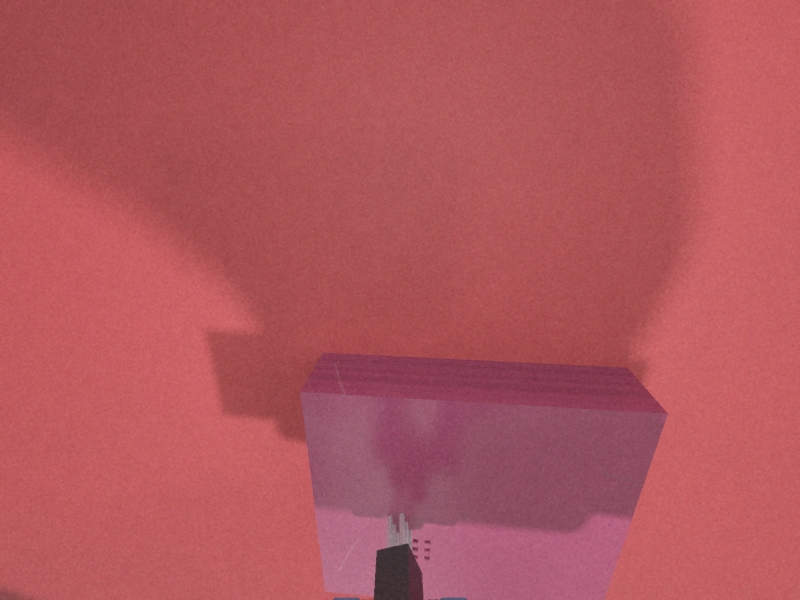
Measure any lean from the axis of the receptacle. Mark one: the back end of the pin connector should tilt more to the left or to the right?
left
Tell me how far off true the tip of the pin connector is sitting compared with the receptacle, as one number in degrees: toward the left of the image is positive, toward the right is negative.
5°
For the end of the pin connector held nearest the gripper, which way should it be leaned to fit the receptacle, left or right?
left
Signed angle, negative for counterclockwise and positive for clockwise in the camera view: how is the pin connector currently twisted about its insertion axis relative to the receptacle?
-19°
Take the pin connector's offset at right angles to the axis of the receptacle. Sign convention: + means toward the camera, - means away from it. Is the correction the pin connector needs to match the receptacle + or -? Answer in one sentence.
The correction is -.
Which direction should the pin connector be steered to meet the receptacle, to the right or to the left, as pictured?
It should be steered to the right.
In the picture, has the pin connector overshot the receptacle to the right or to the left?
It has overshot to the left.
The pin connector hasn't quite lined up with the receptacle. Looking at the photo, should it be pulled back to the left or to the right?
It should be pulled back to the right.
